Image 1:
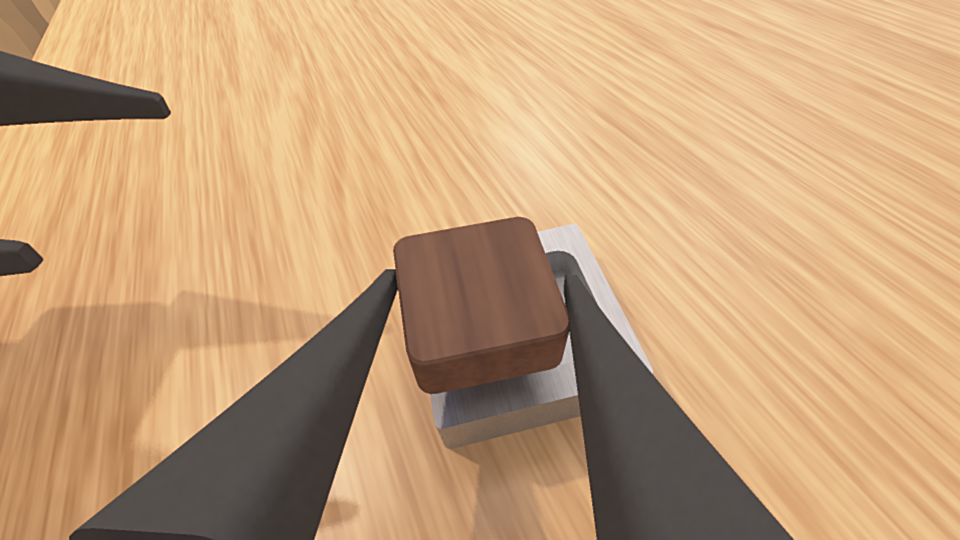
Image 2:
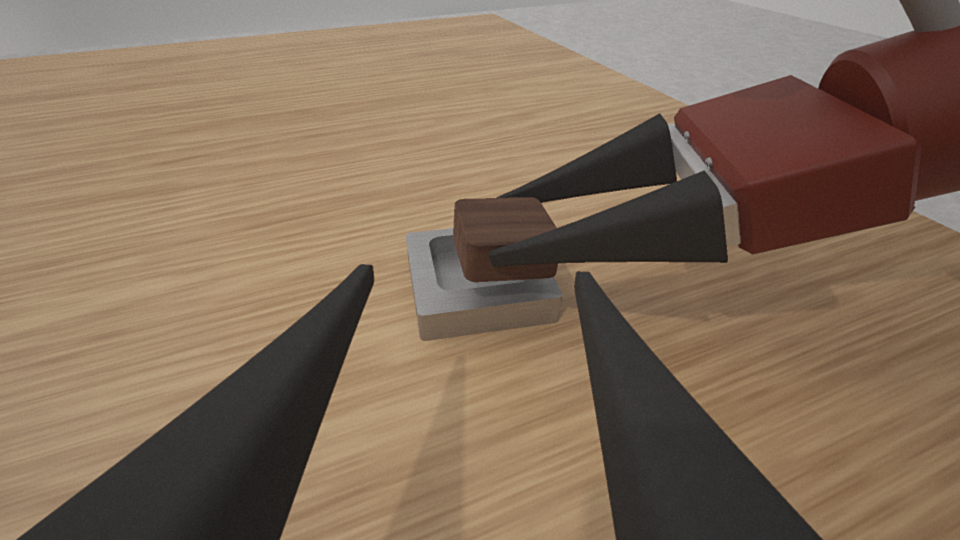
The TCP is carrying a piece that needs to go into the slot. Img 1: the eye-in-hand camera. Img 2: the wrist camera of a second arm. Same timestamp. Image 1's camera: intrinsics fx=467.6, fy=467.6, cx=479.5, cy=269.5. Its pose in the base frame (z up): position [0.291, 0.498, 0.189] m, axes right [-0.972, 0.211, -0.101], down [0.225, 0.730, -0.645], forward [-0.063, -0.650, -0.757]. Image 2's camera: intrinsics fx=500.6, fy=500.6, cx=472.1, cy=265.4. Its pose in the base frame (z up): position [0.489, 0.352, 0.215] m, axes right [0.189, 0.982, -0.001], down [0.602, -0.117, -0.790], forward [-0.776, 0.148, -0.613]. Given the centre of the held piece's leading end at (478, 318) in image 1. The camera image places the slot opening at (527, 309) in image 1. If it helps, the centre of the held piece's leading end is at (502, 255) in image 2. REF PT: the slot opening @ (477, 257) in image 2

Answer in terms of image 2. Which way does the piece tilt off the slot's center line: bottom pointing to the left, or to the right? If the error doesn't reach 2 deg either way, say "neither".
Left
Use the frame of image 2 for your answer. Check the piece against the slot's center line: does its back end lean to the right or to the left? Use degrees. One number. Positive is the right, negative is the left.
4
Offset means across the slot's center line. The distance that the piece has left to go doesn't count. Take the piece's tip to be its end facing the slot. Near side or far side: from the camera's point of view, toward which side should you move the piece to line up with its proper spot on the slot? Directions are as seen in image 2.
Far side
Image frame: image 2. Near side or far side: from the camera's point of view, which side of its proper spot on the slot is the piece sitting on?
Near side
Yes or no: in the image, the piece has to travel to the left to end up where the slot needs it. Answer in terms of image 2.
Yes
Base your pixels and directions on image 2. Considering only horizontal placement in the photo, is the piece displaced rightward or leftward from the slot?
It's displaced rightward.
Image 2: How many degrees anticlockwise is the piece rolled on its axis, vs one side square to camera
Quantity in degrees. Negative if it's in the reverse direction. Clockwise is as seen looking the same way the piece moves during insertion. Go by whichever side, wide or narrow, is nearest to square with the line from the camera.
17
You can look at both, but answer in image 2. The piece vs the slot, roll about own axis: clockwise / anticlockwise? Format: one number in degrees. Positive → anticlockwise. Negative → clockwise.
-1
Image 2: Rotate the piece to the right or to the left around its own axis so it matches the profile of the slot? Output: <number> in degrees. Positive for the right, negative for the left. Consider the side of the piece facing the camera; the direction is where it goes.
1
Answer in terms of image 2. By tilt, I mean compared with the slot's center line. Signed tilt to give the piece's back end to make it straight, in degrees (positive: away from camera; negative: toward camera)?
-4°
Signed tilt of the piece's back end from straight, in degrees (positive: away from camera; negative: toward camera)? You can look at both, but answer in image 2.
+4°
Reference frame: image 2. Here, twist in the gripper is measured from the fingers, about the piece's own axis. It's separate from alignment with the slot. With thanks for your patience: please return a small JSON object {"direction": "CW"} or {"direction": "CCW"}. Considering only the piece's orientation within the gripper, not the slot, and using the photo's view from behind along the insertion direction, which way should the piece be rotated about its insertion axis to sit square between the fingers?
{"direction": "CW"}
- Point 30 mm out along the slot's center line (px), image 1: (525, 256)
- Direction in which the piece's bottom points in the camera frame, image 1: [0.03, 0.60, 0.80]
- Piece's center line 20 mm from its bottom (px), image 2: (506, 221)
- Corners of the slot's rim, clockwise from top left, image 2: (427, 237), (510, 228), (533, 280), (439, 292)
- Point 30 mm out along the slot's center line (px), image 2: (477, 212)
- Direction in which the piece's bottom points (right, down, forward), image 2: [-0.07, 0.83, 0.56]
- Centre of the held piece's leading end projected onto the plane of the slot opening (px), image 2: (501, 277)
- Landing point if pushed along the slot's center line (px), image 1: (482, 341)
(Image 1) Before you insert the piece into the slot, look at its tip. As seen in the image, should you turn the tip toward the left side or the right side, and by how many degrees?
The right side, 4 degrees
